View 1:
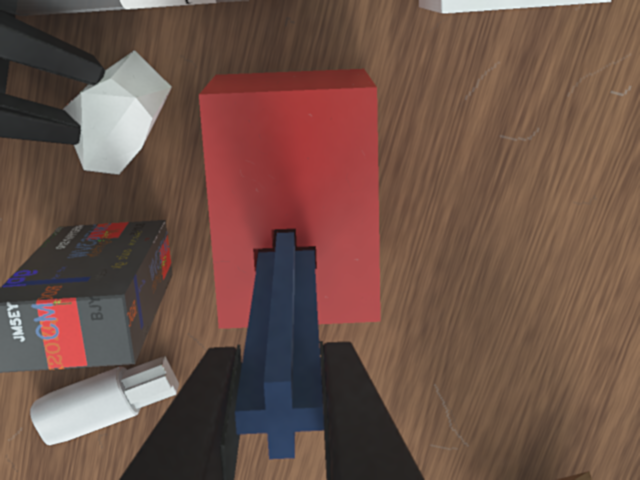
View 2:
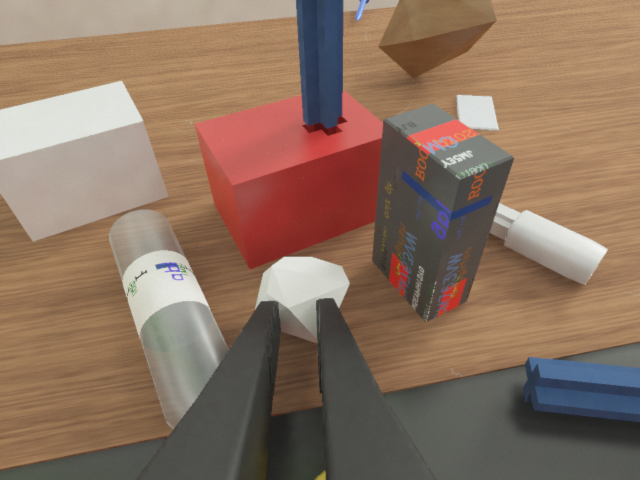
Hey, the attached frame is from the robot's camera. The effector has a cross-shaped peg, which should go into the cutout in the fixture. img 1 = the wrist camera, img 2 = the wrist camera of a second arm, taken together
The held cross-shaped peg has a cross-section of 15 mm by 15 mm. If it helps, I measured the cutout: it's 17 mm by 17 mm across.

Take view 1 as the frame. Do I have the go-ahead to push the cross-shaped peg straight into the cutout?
Yes. It's lined up and straight, so push it straight in.
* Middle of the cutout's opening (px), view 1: [285, 258]
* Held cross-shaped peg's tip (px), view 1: [286, 259]
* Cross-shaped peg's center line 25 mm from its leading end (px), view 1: [285, 294]
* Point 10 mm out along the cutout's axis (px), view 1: [284, 271]
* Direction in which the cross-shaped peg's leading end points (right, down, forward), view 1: [-0.02, -0.31, 0.95]
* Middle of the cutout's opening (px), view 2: [324, 123]
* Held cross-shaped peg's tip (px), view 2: [322, 118]
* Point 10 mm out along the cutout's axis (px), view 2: [324, 99]
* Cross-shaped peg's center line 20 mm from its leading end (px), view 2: [321, 67]
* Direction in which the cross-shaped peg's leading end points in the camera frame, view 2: [0.03, 0.71, 0.71]
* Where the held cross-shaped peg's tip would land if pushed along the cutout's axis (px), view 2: [322, 123]
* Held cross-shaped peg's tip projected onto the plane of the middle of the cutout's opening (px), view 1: [287, 256]
